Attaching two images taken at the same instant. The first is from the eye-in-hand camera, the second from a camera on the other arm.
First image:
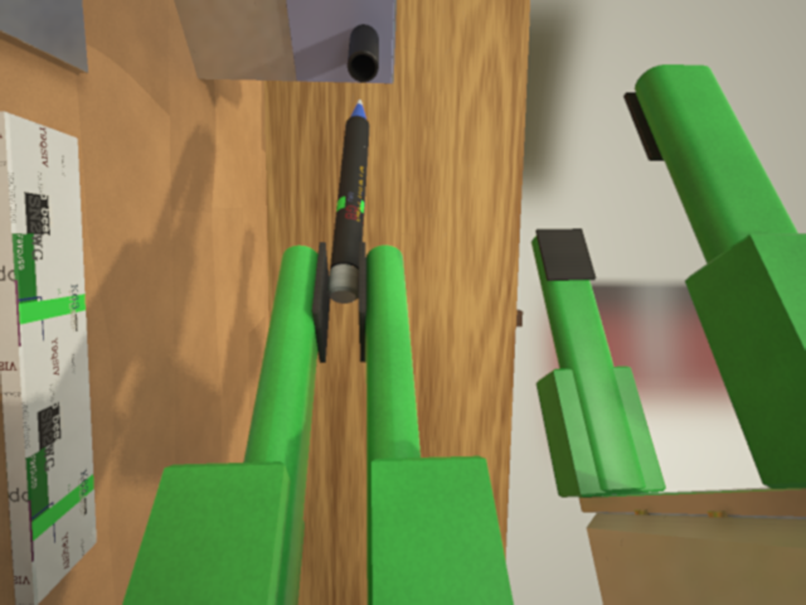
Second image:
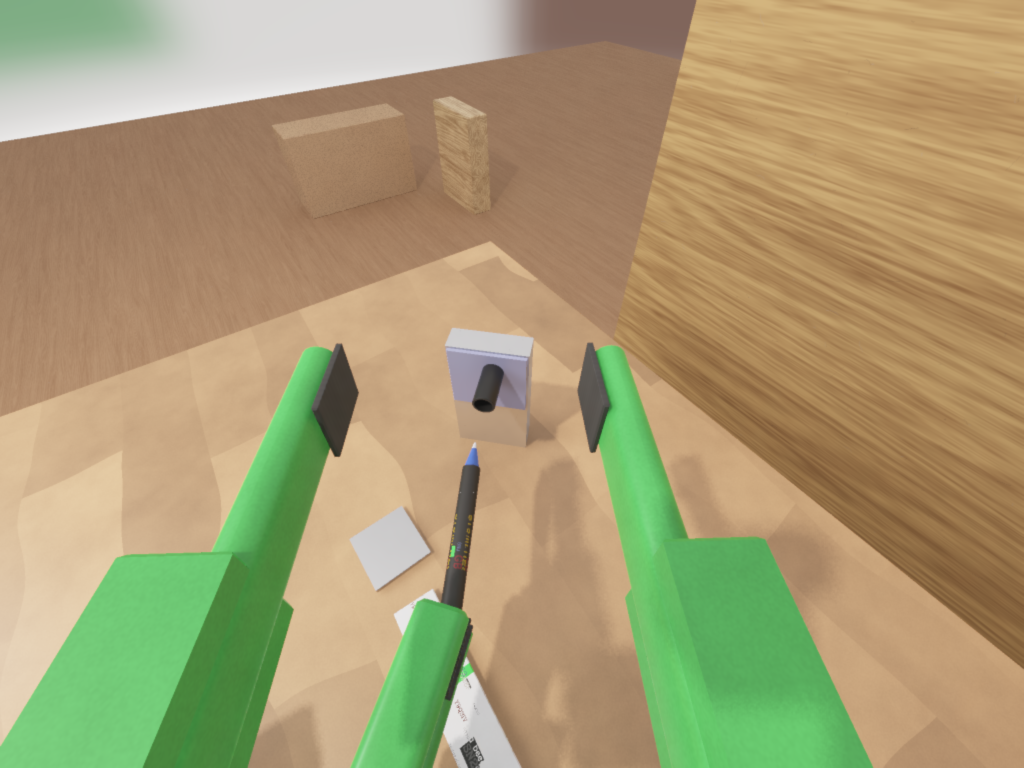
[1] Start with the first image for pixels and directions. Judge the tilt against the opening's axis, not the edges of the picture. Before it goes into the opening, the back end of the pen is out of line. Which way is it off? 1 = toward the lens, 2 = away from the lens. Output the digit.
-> 2
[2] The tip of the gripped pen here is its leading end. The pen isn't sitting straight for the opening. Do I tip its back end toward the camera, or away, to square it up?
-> Toward
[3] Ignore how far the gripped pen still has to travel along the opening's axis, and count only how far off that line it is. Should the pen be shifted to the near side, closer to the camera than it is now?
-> Yes
